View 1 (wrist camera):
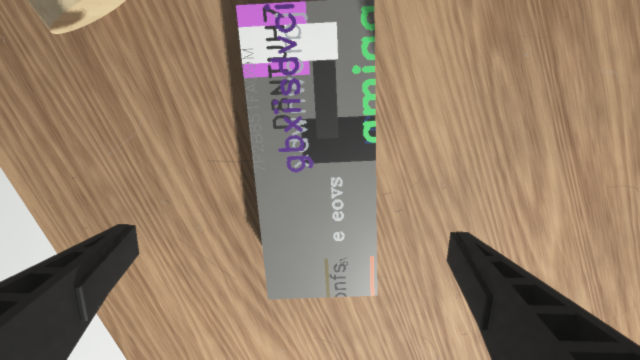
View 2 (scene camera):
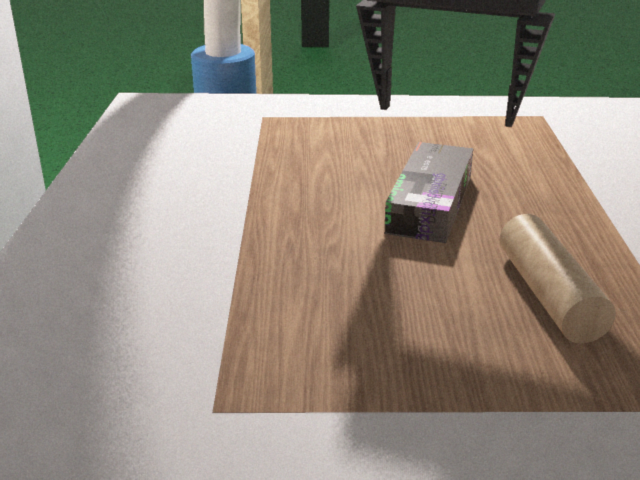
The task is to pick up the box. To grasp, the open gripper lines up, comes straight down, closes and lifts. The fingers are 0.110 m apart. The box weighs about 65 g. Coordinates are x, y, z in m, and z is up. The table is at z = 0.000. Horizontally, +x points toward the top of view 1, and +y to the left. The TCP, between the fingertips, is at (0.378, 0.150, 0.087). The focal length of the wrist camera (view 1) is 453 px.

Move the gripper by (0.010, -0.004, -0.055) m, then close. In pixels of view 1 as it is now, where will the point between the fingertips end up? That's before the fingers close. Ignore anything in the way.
(309, 167)

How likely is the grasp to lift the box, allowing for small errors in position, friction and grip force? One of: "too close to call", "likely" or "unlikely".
too close to call

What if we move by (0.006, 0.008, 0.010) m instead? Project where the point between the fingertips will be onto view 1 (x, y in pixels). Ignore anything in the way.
(266, 241)
